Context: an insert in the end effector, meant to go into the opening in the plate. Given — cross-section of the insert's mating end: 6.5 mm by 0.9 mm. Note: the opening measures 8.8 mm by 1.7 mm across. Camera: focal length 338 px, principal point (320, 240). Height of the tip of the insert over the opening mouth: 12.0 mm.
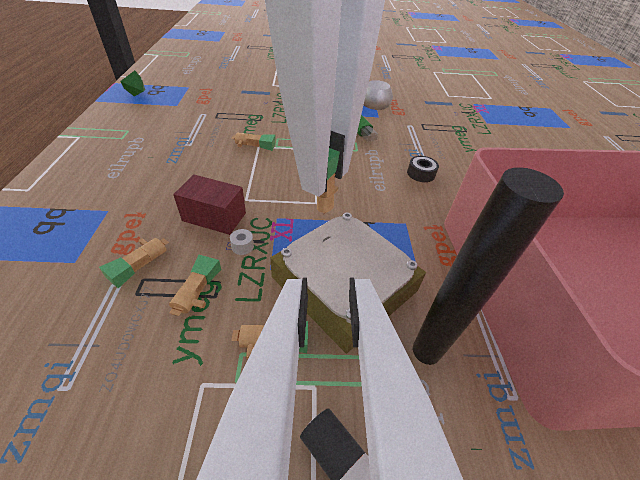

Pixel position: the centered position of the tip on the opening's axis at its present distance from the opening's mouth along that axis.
(327, 225)
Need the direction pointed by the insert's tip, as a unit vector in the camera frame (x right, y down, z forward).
[0.01, 0.69, 0.72]
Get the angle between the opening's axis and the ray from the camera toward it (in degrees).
44°
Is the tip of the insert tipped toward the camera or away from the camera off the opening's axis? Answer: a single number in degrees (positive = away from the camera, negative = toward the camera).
0
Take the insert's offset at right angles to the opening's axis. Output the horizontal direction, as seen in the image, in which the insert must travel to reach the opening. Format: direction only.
right
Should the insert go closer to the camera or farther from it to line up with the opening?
Closer
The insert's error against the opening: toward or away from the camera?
Away
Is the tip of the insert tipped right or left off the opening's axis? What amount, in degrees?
Right, 4°
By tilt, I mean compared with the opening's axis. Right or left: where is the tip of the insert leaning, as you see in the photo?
right
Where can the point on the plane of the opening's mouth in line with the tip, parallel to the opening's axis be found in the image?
(324, 225)
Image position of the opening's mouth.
(326, 238)
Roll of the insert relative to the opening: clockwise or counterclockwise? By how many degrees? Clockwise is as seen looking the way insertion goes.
Unclear from this view: probably between 8° counterclockwise and 41° counterclockwise. A closer look or another angle would help.
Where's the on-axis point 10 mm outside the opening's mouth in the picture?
(327, 227)
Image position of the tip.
(325, 212)
